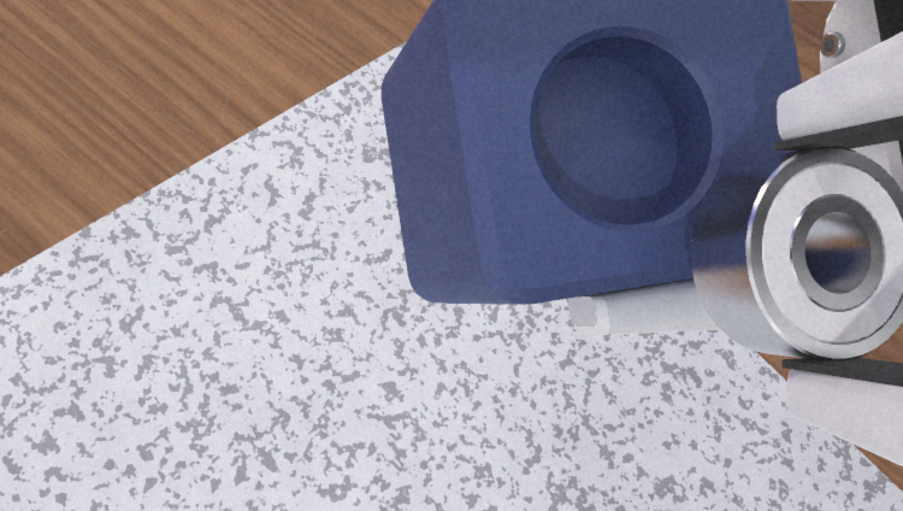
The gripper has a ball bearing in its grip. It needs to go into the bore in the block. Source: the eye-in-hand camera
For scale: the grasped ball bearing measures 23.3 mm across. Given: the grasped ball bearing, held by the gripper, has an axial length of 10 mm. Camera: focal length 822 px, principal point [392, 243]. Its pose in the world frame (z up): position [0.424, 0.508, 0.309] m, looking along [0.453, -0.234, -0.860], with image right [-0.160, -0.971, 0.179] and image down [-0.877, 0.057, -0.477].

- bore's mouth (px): [628, 128]
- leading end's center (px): [774, 255]
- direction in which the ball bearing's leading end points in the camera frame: [-0.28, 0.05, 0.96]
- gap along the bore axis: 5.0 mm
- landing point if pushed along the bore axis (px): [749, 257]

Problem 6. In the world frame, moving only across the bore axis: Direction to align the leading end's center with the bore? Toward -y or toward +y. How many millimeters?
14.6 mm +y

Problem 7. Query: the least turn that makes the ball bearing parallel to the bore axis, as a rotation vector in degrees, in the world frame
[-5, 1, -2]

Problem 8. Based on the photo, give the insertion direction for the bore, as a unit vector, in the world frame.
[0.41, -0.05, -0.91]

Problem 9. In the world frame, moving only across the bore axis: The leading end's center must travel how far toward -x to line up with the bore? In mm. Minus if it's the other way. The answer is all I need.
-15.7

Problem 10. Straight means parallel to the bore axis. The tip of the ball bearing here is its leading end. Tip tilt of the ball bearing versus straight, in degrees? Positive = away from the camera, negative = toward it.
-5°

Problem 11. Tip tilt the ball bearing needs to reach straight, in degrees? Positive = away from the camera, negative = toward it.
+5°

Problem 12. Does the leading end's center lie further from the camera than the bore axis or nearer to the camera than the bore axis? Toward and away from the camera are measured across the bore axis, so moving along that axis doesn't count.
further
